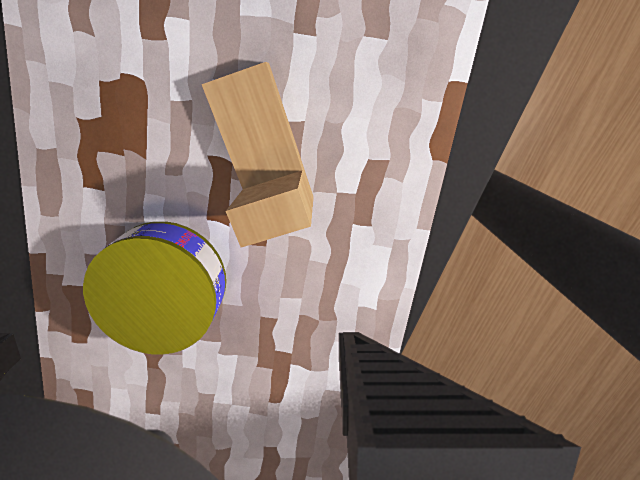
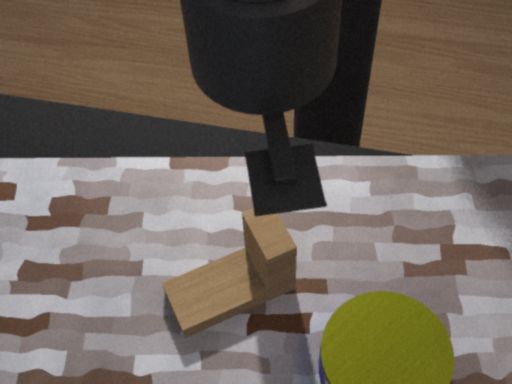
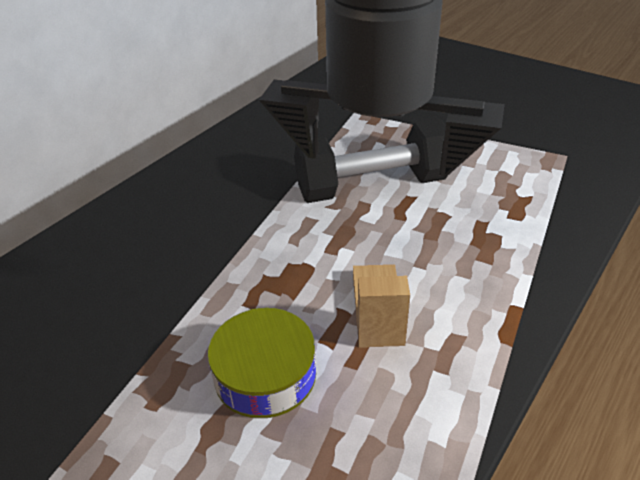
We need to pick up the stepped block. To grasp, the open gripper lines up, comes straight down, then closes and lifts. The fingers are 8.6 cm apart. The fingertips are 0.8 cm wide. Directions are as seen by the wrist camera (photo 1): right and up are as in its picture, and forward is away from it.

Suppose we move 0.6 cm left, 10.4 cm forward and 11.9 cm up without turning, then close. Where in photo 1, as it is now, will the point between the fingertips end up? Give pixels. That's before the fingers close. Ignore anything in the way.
(235, 65)

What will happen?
The fingers miss it, and close on air.

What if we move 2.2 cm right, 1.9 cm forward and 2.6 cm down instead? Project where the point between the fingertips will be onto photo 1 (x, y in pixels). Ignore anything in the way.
(269, 414)
